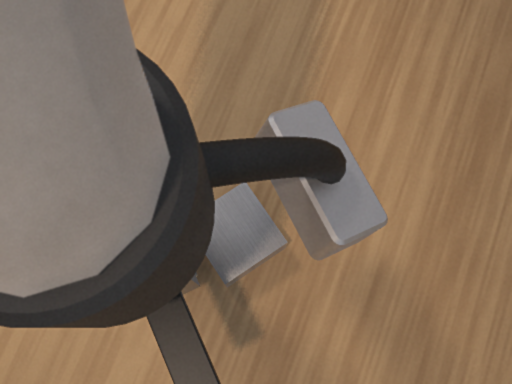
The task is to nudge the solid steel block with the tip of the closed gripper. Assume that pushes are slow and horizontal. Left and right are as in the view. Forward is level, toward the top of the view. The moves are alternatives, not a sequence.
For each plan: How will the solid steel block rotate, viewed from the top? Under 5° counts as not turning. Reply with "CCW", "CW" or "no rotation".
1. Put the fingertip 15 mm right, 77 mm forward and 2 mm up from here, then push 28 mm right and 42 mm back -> CW
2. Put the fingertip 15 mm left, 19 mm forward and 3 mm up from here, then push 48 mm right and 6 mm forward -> CW
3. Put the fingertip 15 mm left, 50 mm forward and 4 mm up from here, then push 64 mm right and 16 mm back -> CW
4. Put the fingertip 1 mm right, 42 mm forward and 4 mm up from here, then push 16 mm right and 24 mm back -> CCW
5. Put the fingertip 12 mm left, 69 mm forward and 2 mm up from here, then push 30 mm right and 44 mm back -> CCW
